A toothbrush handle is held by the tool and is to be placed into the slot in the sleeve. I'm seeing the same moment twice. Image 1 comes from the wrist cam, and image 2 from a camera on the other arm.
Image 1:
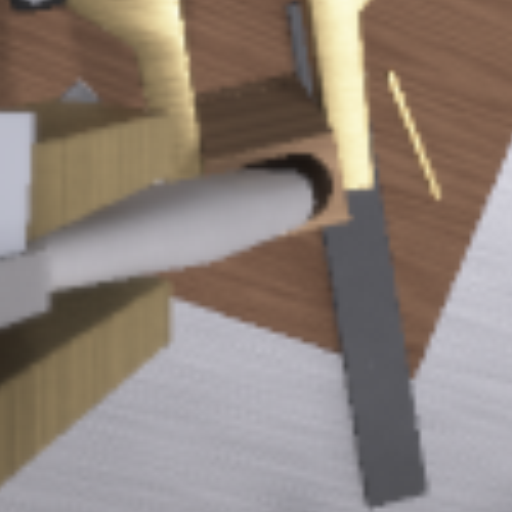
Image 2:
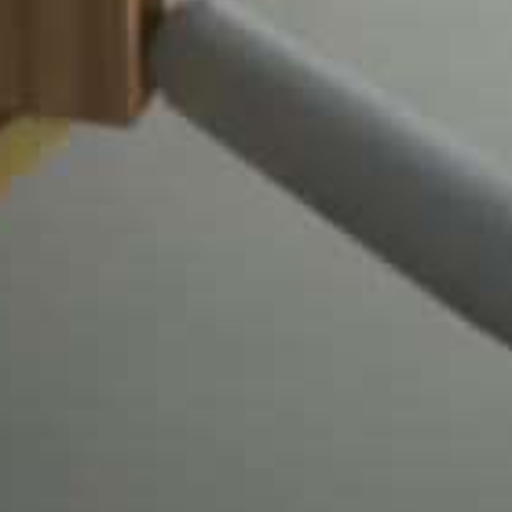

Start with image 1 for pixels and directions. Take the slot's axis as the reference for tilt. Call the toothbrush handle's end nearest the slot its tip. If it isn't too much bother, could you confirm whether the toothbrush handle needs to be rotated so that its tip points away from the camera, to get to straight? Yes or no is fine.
No
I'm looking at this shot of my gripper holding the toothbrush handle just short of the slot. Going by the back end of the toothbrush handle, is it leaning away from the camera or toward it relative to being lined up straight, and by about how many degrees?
Toward the camera, 20°
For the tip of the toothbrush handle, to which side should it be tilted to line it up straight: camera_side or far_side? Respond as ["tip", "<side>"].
["tip", "camera_side"]
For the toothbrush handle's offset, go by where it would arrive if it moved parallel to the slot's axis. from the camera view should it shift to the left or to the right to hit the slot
to the right
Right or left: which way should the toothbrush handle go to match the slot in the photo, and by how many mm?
Right, 1.0 mm
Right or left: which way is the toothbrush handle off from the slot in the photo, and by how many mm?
Left, 1.0 mm
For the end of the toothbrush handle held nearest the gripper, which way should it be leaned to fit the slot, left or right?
right
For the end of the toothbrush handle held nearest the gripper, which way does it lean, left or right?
left
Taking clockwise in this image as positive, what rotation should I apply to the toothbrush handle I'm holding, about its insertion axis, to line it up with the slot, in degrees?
-11°
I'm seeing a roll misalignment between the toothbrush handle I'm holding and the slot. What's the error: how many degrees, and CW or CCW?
11° CW
